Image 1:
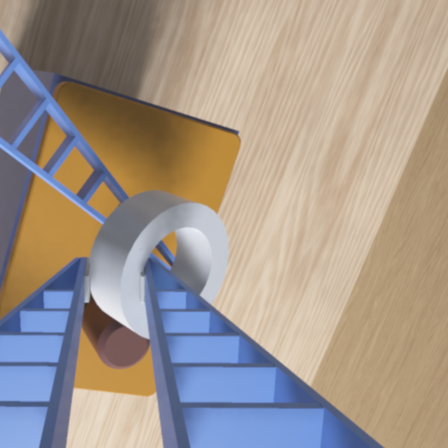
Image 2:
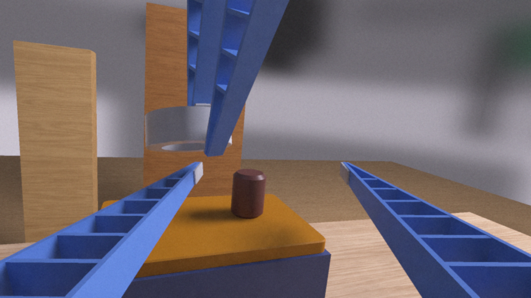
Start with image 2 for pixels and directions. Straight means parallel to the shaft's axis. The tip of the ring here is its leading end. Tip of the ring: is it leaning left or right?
Right.

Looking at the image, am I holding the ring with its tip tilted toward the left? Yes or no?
No

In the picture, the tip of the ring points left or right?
right

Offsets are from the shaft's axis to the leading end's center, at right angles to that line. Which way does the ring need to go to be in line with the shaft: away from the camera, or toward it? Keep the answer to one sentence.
It needs to go away from the camera.

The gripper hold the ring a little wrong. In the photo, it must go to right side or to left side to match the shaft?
Right side

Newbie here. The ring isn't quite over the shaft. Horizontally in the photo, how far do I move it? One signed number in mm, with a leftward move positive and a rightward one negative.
-31.6 mm

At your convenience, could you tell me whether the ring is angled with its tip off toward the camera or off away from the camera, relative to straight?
Toward

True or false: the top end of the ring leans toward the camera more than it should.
False

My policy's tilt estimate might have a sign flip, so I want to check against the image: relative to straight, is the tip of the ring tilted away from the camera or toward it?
The tip is tilted toward the camera.
